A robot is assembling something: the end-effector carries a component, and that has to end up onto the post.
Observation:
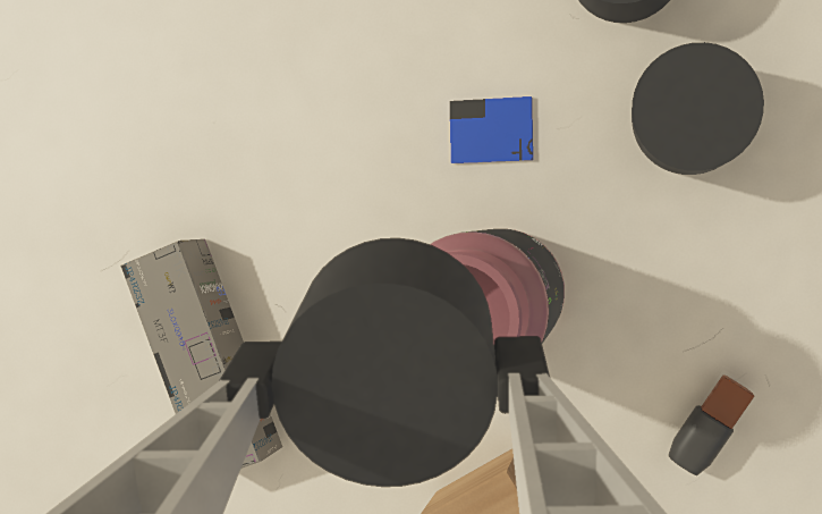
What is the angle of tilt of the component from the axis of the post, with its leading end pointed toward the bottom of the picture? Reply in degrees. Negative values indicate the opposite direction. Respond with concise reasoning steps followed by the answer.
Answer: Leading end at (396, 329)
20 mm back along its center line: (388, 368)
If it were straight, that would be at (367, 343)
The difference has a component of 25.9 px toward the bottom of the picture
At about 5.02 px/mm, that's 25.9 / 5.02 = 5.2 mm
Its rear end leans asin(5.2 / 20) = 15° that way, so its leading end points toward the top of the picture
Final answer: -15

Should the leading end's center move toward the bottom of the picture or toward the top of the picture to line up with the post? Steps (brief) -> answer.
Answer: Leading end at (396, 329), post at (455, 318)
Gap along the axis ≈ 55.0 mm
Pushed straight on, it lands at (450, 302)
Its miss has a component of 15.7 px toward the top of the picture
Scale that way ≈ 3.46 px/mm
Offset = 15.7 / 3.46 = 4.5 mm
Final answer: Down

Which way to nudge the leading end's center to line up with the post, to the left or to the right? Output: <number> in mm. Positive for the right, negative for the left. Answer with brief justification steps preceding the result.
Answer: Leading end at (396, 329), post at (455, 318)
Gap along the axis ≈ 55.0 mm
Pushed straight on, it lands at (450, 302)
Its miss has a component of 4.8 px to the left
Scale that way ≈ 3.39 px/mm
Offset = 4.8 / 3.39 = 1.4 mm
Final answer: 1.4
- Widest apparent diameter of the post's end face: 128 px
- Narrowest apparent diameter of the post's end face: 123 px
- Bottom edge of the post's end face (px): (455, 381)
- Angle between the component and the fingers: 0°
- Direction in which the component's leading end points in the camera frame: [0.00, -0.31, 0.95]
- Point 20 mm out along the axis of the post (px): (439, 327)
